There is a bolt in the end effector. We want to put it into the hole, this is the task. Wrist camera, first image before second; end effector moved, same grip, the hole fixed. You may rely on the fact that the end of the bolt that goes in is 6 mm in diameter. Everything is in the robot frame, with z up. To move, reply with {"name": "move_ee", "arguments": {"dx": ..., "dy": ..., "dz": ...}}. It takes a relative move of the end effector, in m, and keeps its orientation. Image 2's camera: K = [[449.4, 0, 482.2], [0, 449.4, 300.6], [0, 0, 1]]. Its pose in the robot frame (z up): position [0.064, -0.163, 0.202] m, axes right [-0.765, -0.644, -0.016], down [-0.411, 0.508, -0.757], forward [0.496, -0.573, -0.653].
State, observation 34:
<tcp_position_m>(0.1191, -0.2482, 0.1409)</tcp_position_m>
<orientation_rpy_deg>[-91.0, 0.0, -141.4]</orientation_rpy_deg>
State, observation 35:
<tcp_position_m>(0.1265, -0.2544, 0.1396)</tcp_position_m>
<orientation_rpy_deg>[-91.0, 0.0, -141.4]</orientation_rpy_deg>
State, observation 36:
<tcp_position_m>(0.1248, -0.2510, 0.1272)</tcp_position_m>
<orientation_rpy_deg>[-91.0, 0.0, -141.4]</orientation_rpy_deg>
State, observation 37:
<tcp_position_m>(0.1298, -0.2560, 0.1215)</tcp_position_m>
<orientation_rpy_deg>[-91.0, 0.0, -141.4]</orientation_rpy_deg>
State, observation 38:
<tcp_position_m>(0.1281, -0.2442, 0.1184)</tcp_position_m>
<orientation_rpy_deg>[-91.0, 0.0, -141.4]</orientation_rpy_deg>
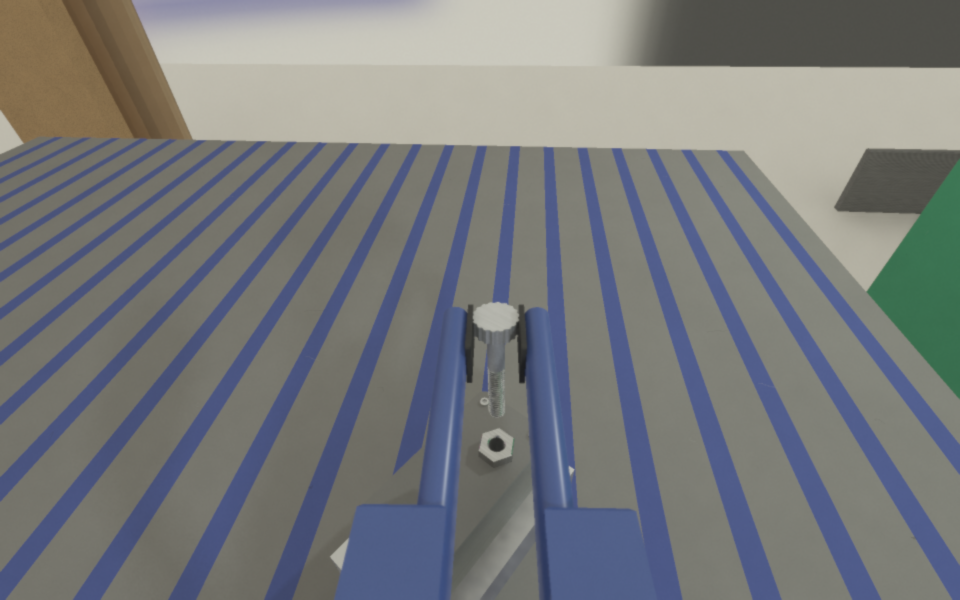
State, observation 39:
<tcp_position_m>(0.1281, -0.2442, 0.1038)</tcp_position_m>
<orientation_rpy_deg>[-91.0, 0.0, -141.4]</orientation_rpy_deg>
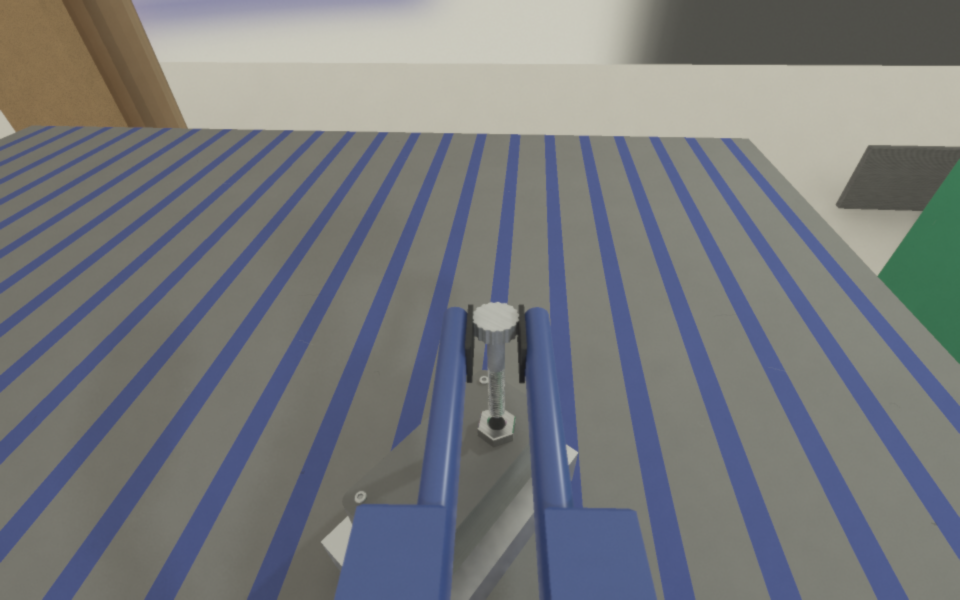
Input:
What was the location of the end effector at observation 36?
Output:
(0.1248, -0.2510, 0.1272)
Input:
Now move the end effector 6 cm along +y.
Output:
{"name": "move_ee", "arguments": {"dx": 0.0000, "dy": 0.0600, "dz": 0.0000}}
